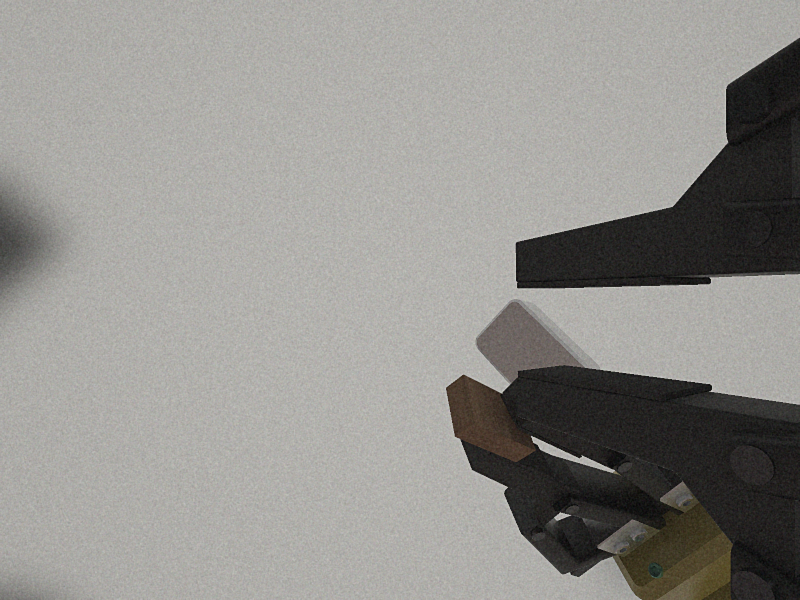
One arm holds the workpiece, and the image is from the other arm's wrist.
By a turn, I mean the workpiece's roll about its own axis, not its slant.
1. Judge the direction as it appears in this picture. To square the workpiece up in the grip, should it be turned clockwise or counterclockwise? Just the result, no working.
Counterclockwise

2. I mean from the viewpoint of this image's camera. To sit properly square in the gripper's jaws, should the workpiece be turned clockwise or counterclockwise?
Counterclockwise

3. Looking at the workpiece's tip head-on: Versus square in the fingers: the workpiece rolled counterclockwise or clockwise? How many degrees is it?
11 degrees clockwise
